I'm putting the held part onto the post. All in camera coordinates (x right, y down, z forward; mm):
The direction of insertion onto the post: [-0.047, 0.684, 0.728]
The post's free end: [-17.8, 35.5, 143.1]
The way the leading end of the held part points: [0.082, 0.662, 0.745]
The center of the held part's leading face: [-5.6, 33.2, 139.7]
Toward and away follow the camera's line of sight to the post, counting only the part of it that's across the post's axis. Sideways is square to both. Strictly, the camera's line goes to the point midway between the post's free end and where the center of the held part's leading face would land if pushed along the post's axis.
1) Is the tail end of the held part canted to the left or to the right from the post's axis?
Left

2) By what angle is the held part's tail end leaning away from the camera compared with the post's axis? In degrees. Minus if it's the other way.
-1

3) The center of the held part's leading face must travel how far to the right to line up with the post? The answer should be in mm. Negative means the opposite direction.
-11.9

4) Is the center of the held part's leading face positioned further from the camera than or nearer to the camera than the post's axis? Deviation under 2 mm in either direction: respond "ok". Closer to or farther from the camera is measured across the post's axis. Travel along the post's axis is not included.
ok
